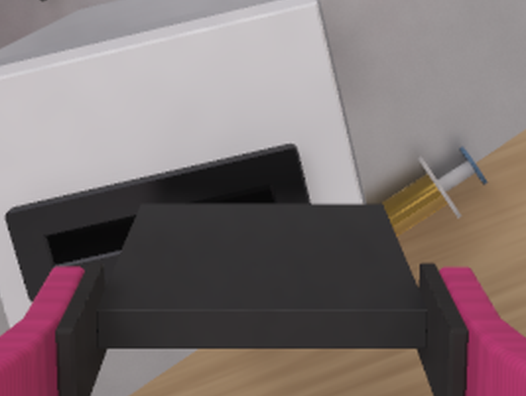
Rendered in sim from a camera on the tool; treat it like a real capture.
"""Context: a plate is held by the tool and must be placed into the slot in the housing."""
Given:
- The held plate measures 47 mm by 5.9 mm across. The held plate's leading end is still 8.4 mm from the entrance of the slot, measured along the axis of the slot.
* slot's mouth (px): (161, 226)
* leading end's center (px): (262, 217)
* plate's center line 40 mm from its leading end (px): (262, 307)
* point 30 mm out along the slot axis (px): (141, 287)
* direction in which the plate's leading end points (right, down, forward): [0.00, -0.16, 0.99]
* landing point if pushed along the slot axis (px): (261, 204)
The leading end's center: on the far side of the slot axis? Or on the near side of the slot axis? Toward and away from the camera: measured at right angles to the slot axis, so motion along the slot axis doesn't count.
near side
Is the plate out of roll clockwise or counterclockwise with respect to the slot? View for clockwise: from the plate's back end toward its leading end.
clockwise
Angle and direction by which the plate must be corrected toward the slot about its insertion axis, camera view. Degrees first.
13° counterclockwise
